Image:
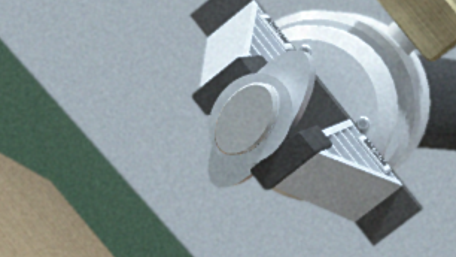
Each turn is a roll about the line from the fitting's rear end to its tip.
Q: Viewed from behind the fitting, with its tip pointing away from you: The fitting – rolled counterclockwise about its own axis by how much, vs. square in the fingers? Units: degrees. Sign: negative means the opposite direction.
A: -18

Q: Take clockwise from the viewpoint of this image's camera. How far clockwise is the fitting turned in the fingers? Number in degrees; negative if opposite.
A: -18

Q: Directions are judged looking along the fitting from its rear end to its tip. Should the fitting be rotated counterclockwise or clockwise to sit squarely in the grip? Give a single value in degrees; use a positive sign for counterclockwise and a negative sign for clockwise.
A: 18
